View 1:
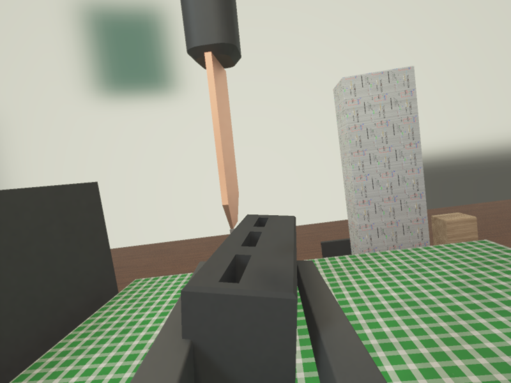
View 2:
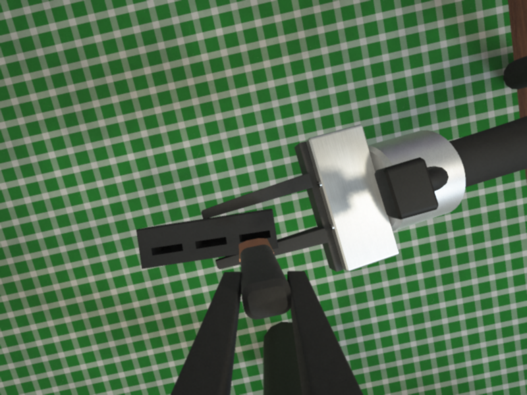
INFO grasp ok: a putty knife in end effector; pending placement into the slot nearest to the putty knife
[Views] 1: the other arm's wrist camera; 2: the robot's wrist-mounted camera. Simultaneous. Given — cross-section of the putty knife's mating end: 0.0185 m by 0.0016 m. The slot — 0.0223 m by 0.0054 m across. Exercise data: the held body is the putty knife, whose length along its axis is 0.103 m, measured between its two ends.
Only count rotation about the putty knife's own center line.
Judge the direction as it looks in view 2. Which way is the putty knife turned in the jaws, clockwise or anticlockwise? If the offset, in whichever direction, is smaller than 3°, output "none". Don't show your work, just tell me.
Anticlockwise

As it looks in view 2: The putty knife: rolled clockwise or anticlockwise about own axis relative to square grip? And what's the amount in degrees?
10° anticlockwise

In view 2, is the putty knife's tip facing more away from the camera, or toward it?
Away
